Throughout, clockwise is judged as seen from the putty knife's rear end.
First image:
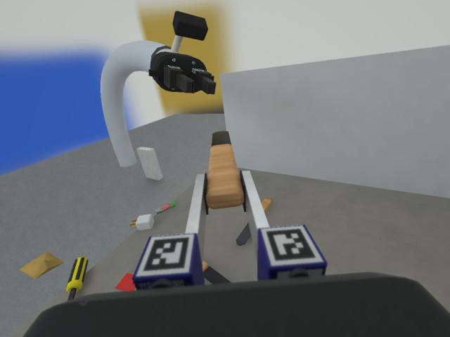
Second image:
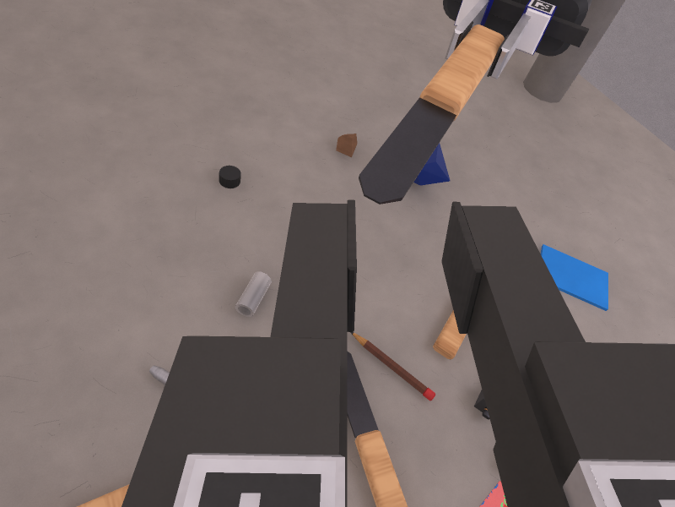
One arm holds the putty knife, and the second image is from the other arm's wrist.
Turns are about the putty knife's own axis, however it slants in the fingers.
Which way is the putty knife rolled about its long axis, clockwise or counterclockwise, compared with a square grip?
Counterclockwise
